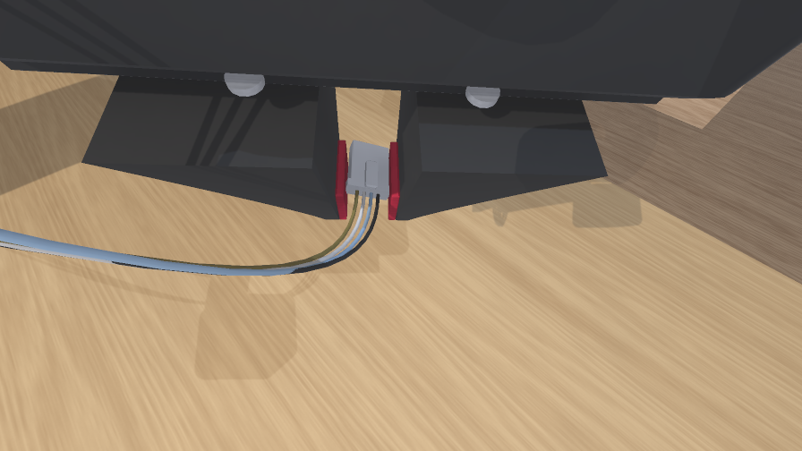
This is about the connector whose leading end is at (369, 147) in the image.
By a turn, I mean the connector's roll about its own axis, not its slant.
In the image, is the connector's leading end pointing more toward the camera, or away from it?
away
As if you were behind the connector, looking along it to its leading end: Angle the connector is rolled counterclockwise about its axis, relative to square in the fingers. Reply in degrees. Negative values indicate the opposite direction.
-16
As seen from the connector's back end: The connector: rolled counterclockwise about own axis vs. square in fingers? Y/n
no
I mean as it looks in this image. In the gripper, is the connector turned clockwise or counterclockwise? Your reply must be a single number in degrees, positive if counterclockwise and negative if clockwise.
-16
